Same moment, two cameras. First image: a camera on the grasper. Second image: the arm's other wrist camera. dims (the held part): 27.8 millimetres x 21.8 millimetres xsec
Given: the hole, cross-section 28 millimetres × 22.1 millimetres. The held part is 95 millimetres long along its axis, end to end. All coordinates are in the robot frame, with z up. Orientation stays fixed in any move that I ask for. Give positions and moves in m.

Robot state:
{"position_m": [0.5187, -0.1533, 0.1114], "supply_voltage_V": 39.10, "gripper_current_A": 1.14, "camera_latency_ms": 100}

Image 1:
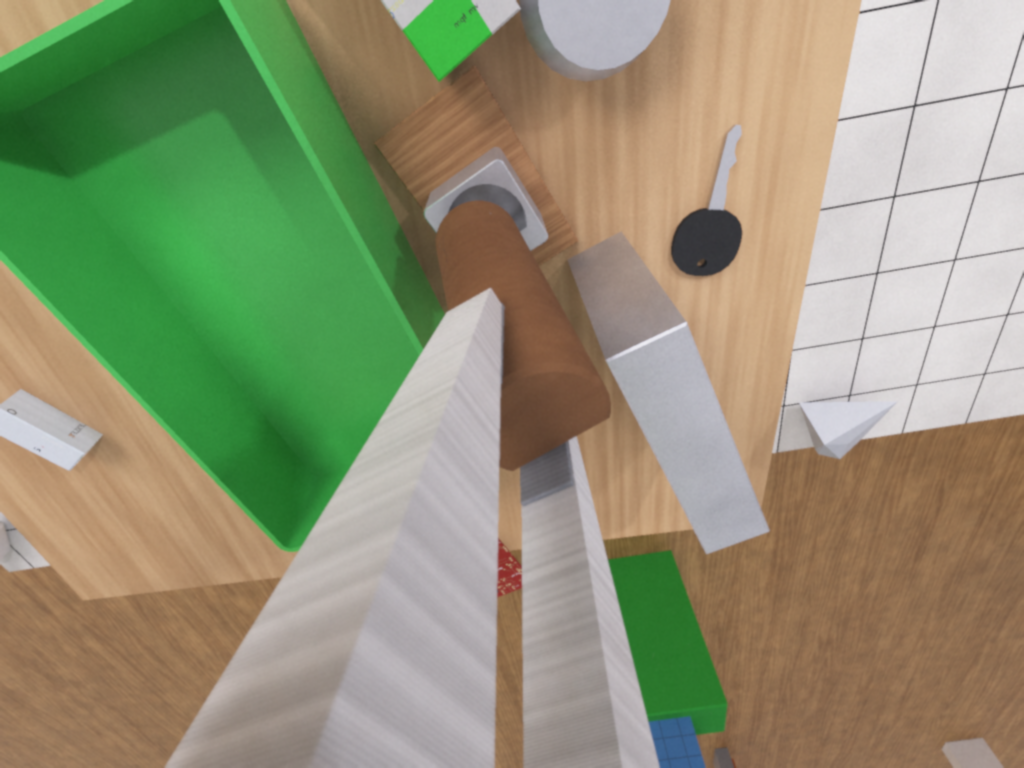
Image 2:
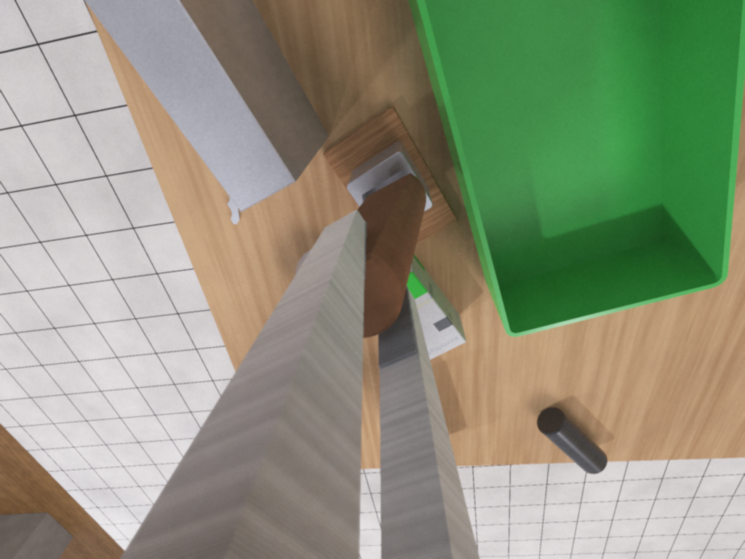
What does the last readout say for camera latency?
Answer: 100 ms
